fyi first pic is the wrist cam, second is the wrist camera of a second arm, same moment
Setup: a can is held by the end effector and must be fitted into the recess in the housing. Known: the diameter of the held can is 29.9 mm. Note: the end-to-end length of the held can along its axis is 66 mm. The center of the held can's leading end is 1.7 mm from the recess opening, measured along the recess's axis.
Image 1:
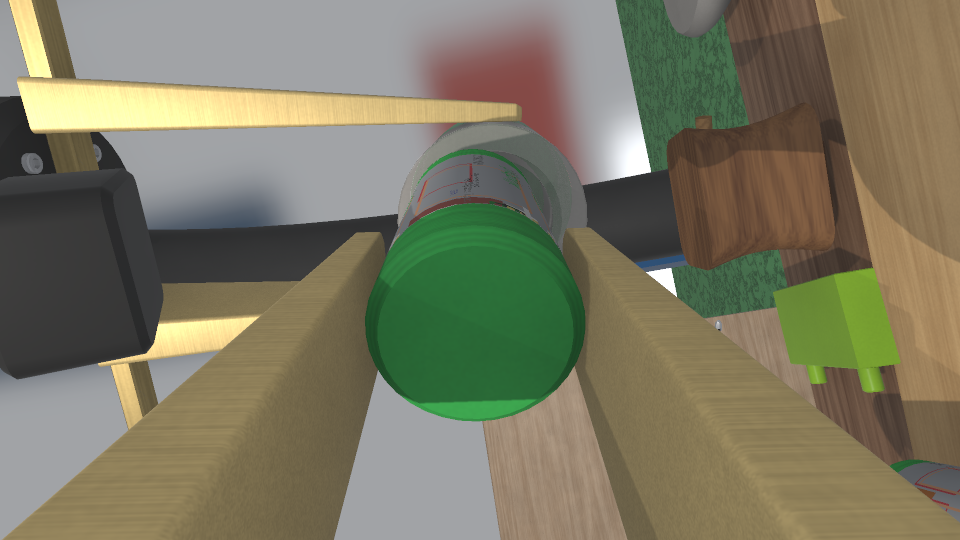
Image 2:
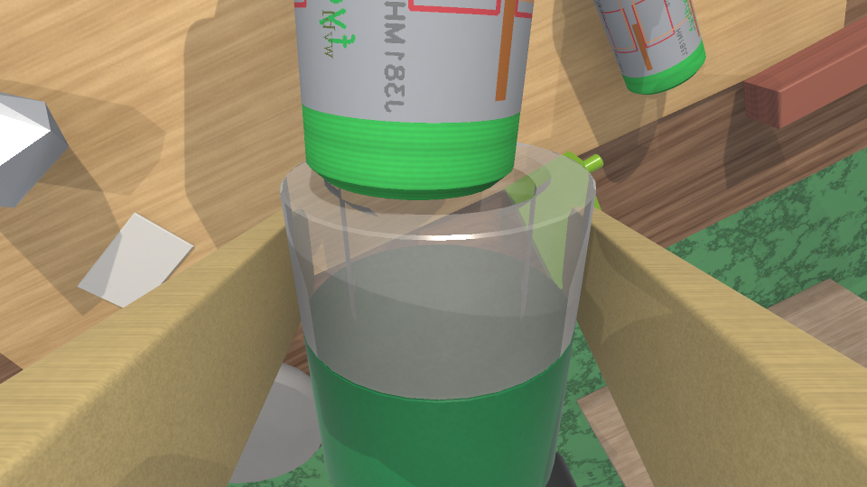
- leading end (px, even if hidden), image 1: [473, 208]
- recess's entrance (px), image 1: [492, 222]
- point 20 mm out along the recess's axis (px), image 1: [493, 243]
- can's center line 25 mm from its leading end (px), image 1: [473, 240]
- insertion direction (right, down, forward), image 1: [0.01, -0.33, 0.94]
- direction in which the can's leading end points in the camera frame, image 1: [-0.01, -0.38, 0.93]
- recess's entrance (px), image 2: [437, 171]
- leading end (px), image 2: [410, 170]
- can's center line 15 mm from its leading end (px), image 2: [413, 62]
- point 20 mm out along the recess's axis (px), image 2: [436, 33]
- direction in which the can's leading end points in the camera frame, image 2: [-0.04, 0.90, 0.43]
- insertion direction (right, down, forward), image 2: [0.01, 0.89, 0.45]
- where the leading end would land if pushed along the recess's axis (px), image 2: [410, 181]
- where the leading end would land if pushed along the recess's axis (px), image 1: [473, 207]
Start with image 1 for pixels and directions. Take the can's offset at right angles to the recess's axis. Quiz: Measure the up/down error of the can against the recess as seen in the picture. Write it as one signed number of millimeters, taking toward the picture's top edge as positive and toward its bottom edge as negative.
+3.9 mm
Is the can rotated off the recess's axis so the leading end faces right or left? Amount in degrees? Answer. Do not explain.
1 degree left
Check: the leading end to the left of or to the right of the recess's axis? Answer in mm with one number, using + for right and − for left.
-4.8
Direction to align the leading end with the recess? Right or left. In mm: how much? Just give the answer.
4.8 mm right
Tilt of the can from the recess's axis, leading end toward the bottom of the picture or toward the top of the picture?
up
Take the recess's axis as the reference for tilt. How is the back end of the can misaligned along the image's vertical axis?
Tilted down
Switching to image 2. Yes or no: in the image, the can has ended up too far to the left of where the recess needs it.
Yes
